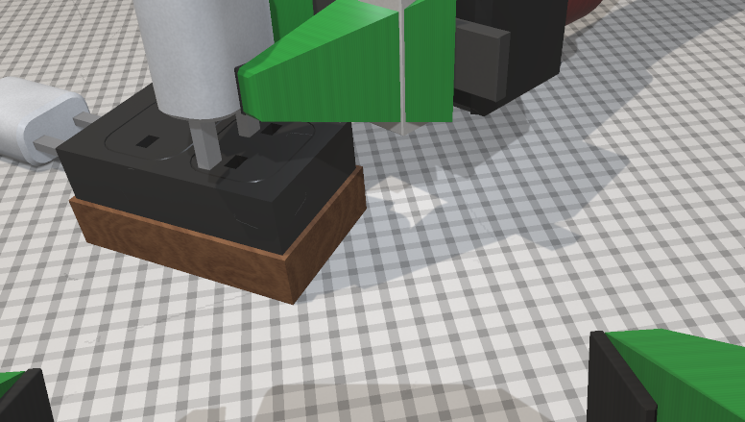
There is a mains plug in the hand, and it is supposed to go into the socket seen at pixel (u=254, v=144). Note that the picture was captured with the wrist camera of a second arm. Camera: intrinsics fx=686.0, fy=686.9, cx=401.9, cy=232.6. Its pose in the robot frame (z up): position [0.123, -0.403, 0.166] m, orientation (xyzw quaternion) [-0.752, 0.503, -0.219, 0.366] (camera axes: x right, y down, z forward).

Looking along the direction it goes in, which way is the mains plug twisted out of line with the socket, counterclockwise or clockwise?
It's twisted 2° counterclockwise out of line.
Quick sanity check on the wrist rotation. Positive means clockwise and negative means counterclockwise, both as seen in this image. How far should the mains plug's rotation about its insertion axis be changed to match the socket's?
2°
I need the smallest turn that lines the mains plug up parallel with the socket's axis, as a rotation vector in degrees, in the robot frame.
[0, -4, 0]
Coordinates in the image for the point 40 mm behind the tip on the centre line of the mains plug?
(208, 20)
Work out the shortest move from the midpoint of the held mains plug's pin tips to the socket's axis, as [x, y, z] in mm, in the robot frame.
[17.6, 5.0, 0.0]
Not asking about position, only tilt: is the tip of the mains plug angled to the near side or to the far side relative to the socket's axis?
Near side
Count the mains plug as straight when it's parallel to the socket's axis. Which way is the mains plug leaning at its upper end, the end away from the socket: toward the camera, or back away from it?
Back away from it
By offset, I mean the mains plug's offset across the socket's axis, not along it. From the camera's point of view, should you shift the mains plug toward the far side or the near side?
The far side
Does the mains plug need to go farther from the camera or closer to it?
Farther from the camera, by 16.7 mm.
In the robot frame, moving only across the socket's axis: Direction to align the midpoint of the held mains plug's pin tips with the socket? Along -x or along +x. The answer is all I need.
+x
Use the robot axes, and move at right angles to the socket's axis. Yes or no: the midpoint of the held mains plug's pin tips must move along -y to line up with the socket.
No
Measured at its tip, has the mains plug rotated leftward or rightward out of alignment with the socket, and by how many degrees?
Leftward, 2°
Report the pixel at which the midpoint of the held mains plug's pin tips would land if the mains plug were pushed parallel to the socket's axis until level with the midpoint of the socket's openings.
(237, 175)
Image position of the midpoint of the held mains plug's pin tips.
(231, 148)
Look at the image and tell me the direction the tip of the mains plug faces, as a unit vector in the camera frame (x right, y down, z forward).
[0.01, 0.81, 0.58]
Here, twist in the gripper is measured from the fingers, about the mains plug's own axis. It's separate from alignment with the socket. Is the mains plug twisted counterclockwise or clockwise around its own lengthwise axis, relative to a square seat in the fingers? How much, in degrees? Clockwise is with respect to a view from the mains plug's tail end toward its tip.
Counterclockwise, 20°
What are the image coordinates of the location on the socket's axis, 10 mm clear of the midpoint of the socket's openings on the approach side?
(249, 119)
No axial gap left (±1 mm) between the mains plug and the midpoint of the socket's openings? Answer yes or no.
No
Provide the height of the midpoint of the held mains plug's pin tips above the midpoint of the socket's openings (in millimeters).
10.2 mm
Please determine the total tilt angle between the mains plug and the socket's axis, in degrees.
4°
